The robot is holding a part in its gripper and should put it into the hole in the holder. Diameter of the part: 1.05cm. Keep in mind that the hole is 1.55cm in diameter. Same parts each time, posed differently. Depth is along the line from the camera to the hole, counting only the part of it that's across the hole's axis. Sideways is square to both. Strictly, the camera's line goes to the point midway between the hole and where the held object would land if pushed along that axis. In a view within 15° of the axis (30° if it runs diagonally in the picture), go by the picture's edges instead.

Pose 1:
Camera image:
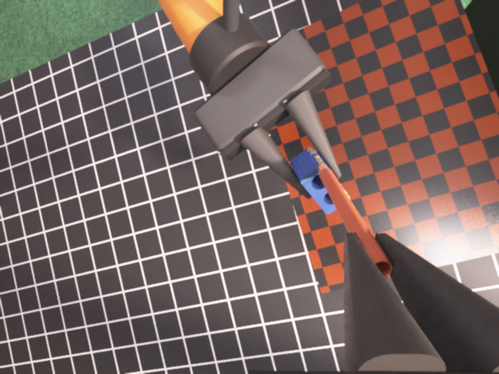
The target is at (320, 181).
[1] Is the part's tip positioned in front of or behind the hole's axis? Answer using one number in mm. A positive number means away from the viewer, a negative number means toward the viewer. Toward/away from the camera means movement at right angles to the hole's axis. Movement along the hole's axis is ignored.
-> -11.1
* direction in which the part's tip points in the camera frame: [0.00, -0.44, 0.90]

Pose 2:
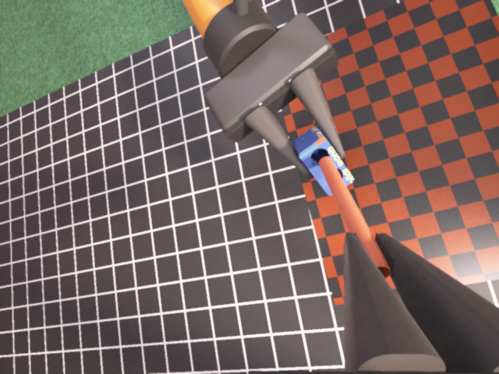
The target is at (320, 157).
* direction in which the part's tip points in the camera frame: [-0.01, -0.54, 0.84]

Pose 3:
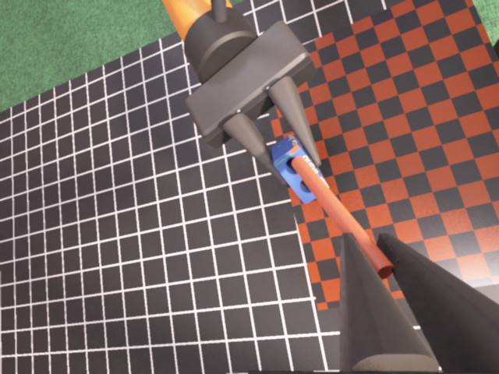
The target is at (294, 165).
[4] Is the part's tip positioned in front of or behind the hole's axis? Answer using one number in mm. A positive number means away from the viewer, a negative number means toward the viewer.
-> -7.0
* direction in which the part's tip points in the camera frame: [-0.24, -0.54, 0.81]

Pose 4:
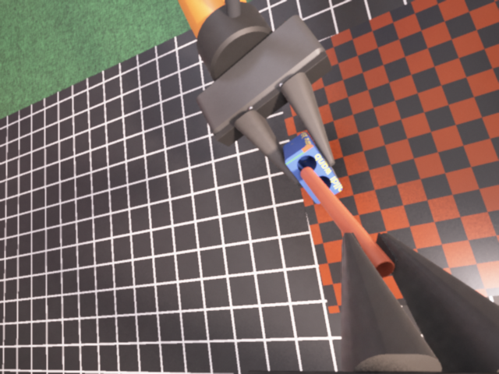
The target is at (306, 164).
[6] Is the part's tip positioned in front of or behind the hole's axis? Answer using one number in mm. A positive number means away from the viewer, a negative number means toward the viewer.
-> 5.6
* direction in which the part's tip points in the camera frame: [-0.15, -0.44, 0.88]

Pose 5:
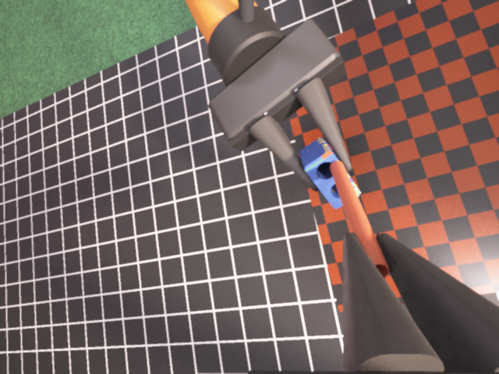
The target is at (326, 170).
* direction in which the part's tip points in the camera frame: [0.08, -0.50, 0.86]

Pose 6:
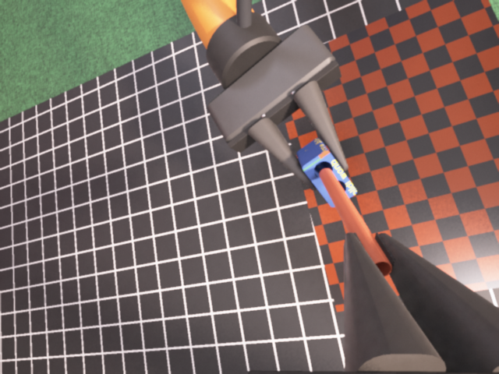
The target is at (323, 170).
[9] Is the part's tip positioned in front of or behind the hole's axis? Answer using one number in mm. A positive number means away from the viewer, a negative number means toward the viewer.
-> 0.0
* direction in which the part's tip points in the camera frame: [0.00, -0.44, 0.90]

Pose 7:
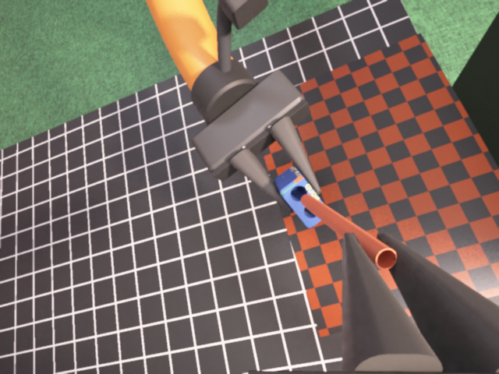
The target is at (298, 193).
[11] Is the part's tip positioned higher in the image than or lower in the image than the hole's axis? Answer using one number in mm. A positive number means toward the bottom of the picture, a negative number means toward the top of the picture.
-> -5.1
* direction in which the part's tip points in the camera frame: [-0.14, -0.20, 0.97]

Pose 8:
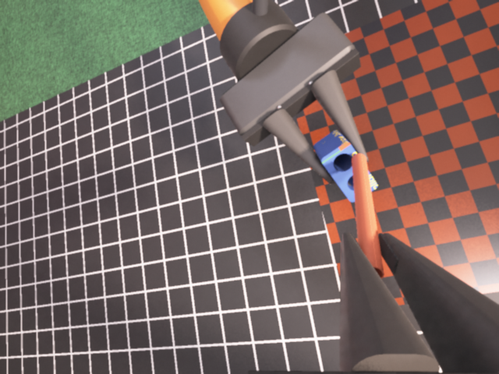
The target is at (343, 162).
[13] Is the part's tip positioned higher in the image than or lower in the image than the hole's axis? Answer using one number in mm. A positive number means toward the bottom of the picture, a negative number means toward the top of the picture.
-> -4.4
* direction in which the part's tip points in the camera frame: [0.23, -0.56, 0.80]
